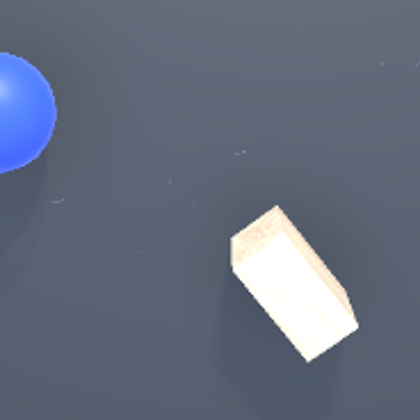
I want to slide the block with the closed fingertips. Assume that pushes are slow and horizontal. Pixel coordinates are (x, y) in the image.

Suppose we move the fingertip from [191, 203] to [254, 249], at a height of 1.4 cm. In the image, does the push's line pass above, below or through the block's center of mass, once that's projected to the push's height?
Through it

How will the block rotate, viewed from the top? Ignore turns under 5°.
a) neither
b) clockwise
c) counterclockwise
a
